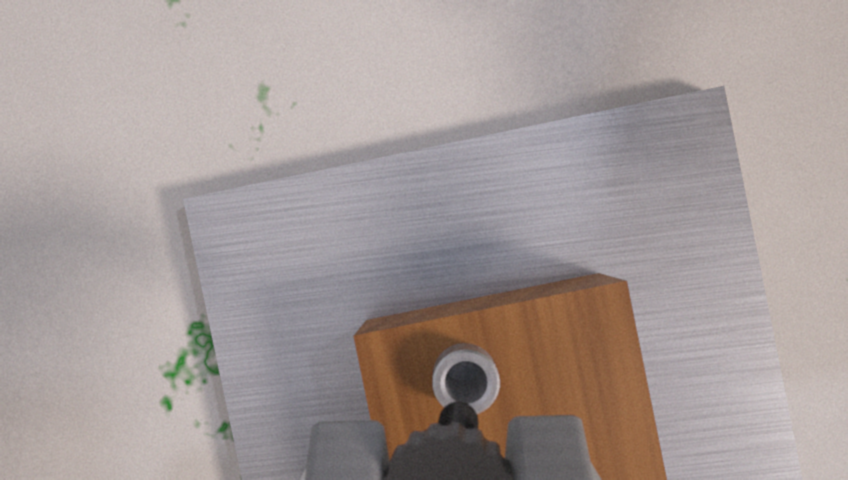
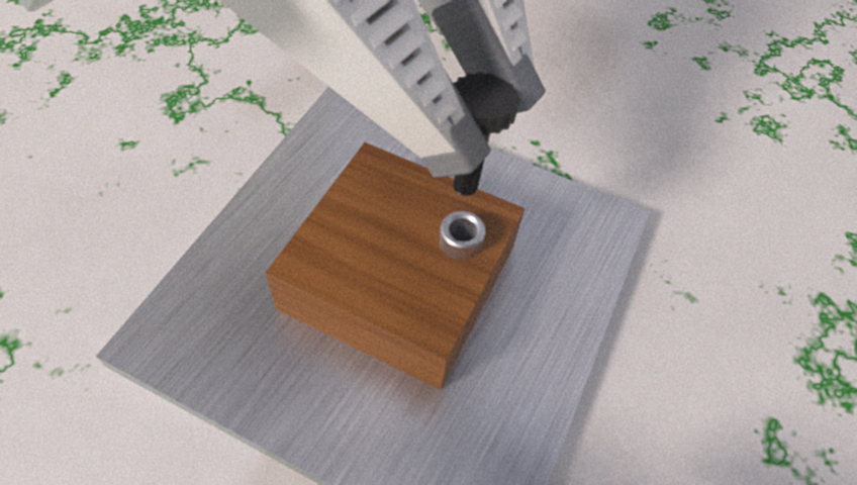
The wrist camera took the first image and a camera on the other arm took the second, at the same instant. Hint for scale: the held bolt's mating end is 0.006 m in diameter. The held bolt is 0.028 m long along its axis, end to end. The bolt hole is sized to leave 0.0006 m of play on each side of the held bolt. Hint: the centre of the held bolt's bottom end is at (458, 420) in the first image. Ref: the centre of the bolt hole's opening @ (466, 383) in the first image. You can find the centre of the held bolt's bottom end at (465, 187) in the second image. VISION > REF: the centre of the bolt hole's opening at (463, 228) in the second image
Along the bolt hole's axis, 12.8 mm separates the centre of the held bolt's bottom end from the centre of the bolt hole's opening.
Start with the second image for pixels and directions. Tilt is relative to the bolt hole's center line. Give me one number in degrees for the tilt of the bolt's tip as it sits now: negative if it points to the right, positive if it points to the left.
+2°
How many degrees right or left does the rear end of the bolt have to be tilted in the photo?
2° left.
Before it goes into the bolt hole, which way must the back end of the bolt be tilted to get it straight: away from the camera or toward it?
The back end must be tilted 4° toward the camera.
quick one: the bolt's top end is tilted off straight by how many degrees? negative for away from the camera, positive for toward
-4°
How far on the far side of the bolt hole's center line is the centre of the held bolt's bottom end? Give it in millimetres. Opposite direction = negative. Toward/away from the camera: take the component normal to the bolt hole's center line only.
2.5
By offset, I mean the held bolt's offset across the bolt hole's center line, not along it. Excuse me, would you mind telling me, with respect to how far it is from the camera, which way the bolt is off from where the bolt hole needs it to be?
Too far from the camera
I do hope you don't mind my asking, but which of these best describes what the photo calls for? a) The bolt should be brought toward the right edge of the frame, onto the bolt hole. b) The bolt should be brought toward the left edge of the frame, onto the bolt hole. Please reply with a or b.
a
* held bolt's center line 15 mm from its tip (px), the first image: (453, 458)
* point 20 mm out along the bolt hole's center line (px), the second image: (472, 176)
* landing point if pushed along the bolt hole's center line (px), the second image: (460, 219)
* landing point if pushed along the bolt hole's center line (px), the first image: (456, 396)
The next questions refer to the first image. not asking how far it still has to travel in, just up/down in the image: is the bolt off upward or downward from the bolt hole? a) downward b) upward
a
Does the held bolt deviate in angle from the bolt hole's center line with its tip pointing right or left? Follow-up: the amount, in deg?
right, 4 degrees
